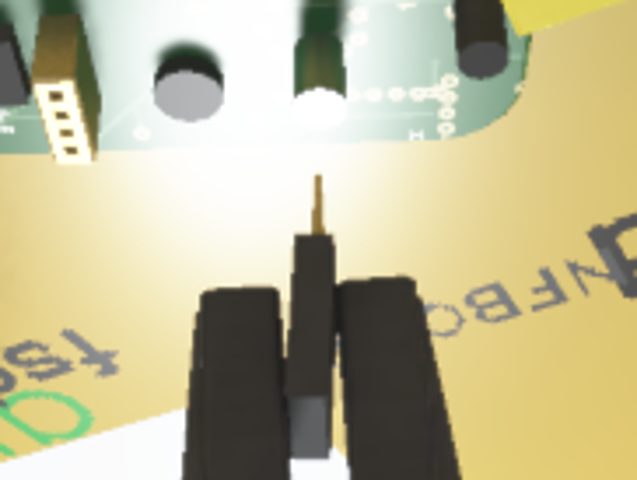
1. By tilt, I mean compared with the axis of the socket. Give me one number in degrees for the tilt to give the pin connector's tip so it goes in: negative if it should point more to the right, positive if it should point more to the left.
+3°

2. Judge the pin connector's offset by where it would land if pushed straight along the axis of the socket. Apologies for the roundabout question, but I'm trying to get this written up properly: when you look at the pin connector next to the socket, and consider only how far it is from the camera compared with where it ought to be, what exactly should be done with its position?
Move it farther from the camera

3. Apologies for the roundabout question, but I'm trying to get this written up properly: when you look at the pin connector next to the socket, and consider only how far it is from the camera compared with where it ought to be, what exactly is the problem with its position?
It's too close to the camera

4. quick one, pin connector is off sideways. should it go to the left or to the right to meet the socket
to the left
